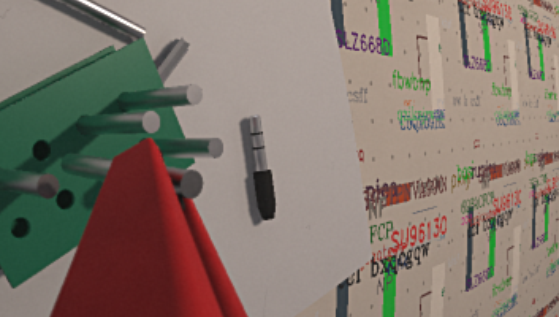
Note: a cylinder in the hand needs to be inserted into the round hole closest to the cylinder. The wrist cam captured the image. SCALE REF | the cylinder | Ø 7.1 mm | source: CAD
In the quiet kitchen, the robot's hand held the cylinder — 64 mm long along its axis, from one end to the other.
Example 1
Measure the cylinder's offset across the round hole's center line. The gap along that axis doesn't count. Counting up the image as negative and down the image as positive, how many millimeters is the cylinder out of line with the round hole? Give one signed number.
+3.9 mm
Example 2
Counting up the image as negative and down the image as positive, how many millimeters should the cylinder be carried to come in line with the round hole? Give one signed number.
-3.9 mm
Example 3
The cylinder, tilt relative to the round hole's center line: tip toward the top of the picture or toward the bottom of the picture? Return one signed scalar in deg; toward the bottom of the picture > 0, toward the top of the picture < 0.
-3
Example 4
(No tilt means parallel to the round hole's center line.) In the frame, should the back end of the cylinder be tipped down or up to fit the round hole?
up
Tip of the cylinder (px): (70, 163)
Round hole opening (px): (42, 150)
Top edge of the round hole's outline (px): (42, 140)
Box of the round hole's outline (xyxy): [32, 140, 51, 160]
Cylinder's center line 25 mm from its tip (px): (109, 170)
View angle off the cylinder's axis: 28°
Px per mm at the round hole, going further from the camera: 2.5
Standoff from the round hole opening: 18.3 mm
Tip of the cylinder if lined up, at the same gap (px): (66, 151)
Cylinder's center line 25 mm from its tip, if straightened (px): (110, 166)
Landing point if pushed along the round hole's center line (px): (46, 161)
